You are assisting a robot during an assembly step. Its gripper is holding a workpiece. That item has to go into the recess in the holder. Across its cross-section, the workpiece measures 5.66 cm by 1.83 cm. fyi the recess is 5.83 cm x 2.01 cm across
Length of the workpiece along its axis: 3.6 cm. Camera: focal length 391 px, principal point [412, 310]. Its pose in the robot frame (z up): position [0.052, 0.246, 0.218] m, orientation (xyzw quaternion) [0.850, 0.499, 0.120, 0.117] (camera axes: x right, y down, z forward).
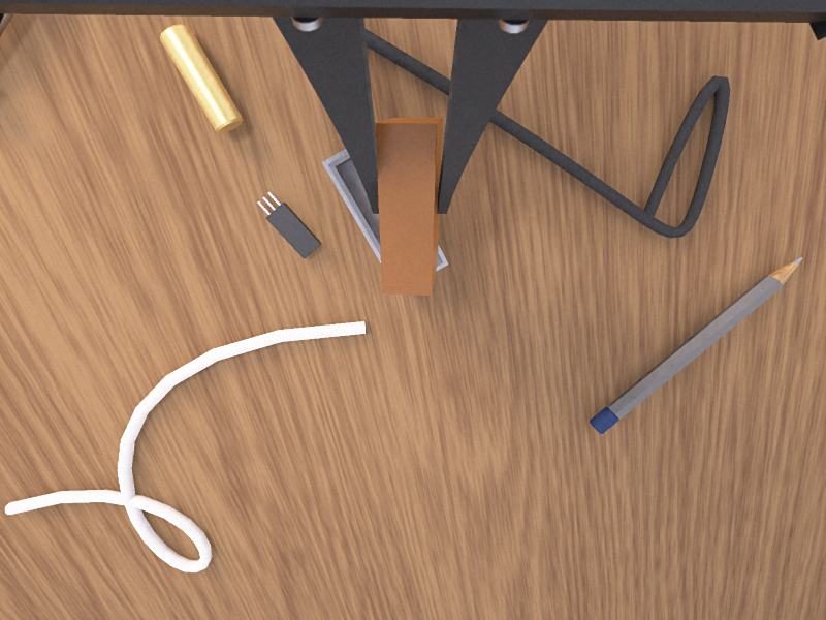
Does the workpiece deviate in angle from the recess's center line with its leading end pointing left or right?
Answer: right
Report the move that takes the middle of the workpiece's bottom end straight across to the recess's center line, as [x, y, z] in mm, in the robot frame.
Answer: [3.1, -15.0, 0.0]
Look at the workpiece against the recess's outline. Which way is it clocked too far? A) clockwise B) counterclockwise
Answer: A
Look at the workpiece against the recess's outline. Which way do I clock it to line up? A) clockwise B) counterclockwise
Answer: B
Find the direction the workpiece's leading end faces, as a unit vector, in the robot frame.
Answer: [-0.06, 0.26, -0.96]
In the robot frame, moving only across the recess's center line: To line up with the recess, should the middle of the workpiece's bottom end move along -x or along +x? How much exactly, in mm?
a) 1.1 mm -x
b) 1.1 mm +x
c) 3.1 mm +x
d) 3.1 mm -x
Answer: c
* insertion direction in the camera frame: [-0.09, -0.32, 0.94]
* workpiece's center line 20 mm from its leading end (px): [411, 206]
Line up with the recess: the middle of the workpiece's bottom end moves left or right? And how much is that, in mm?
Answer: 11.8 mm left
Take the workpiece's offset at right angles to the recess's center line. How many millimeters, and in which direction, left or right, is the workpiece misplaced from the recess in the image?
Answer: 11.8 mm, right
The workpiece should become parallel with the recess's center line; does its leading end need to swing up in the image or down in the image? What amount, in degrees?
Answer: 10° down
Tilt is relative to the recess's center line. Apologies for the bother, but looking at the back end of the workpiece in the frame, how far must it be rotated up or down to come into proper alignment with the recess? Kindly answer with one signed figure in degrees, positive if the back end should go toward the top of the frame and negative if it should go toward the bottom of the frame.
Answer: +10°
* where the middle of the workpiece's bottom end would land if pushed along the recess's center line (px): [414, 193]
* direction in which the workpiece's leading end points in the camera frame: [0.12, -0.48, 0.87]
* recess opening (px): [388, 216]
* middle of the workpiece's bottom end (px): [417, 194]
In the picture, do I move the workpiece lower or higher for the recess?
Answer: Move it lower in the picture.
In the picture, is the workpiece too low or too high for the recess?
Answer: It's too high in the picture.
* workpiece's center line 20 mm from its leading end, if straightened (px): [423, 196]
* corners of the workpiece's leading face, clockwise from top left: [394, 117], [442, 117], [437, 260], [396, 258]
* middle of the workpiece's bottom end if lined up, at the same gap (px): [389, 219]
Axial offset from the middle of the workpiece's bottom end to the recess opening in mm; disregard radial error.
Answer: Hard to tell when looking along the axis: probably 7 to 26 mm. A look from the side would help.
